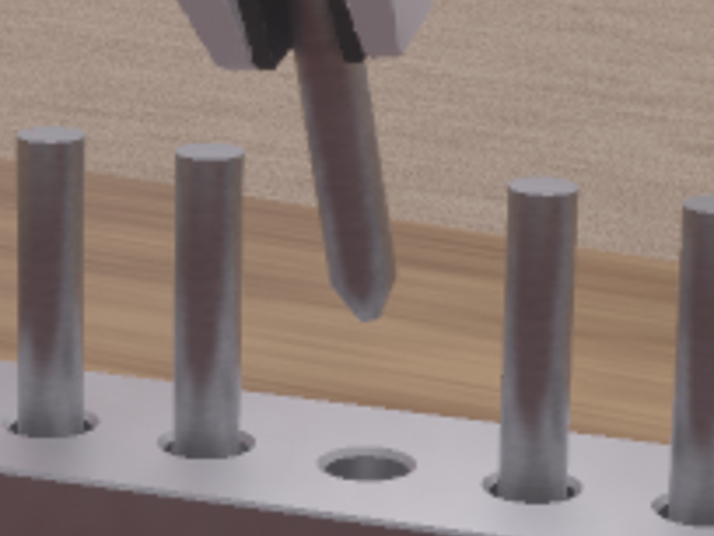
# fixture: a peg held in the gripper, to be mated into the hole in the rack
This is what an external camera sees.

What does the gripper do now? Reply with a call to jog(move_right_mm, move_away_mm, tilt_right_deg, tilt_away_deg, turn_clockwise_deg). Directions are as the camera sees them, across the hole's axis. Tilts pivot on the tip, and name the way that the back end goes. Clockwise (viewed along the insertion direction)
jog(0.0, 0.0, 10, -3, 0)
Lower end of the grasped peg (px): (369, 318)
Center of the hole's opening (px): (366, 463)
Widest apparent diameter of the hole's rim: 85 px
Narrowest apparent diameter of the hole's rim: 30 px
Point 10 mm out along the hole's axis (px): (369, 356)
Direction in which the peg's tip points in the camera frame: [0.14, 0.98, 0.16]
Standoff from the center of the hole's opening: 13.5 mm
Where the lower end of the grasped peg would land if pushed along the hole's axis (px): (366, 463)
